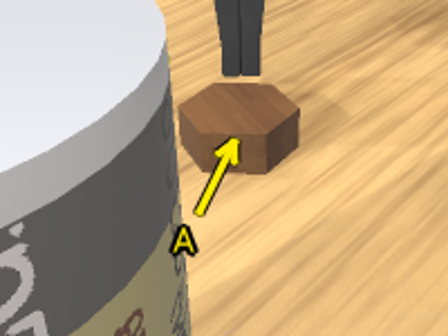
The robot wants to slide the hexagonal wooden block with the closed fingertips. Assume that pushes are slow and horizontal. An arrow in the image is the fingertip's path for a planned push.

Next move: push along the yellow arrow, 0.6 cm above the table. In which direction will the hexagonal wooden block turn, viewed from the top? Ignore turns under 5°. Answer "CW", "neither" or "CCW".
neither
